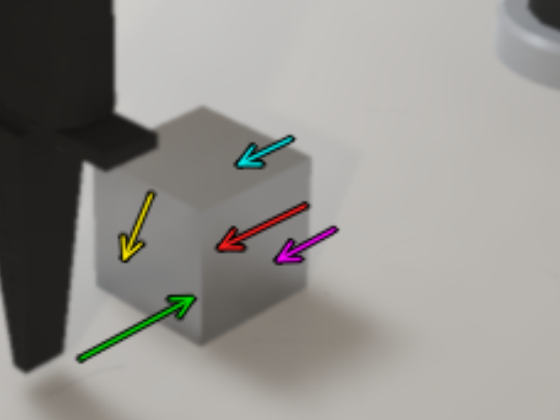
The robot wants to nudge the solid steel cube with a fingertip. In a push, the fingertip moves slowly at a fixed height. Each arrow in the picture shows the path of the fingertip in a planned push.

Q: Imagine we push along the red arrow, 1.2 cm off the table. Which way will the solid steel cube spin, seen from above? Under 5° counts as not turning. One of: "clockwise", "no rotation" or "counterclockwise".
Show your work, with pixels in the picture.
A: The push goes from [305, 205] to [220, 247].
In the picture, it goes mostly left.
The center of mass is at [201, 222]. Projected to the push's height, it's at [201, 256].
The push's line passes through the center of mass.
Pushing left, through the center of mass, slides it with almost no turn.
Answer: no rotation
